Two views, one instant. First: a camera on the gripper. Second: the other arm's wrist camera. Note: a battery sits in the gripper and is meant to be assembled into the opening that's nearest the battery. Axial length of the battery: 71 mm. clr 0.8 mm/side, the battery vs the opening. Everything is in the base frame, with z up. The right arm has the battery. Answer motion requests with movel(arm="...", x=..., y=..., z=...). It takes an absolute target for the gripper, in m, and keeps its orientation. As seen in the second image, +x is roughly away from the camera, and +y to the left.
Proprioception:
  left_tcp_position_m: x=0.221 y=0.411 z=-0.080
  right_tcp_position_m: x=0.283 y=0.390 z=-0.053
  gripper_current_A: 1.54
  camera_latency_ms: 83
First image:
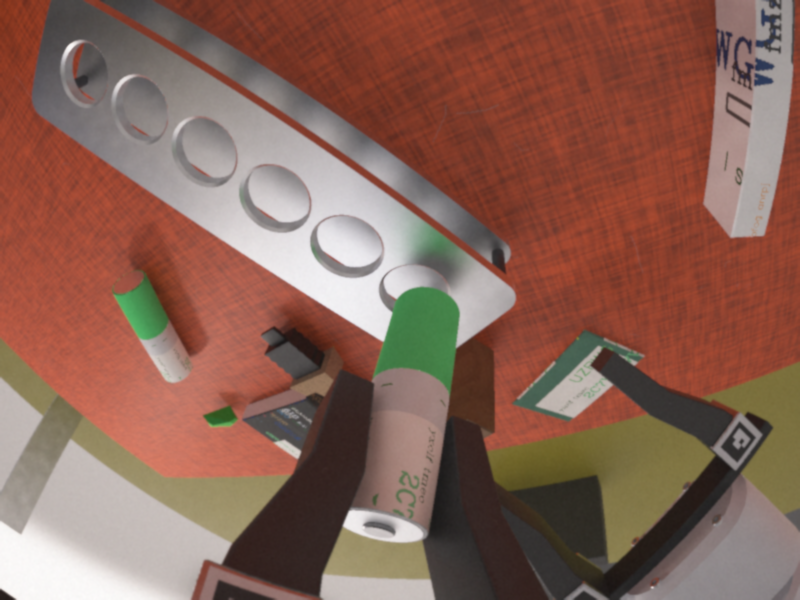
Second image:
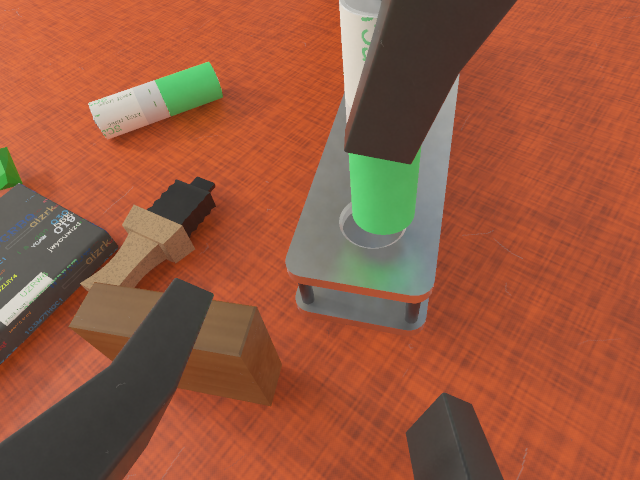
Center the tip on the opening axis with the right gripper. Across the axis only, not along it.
movel(arm="right", x=0.287, y=0.393, z=-0.053)

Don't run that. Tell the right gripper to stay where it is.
movel(arm="right", x=0.283, y=0.390, z=-0.053)

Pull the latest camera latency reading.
83 ms
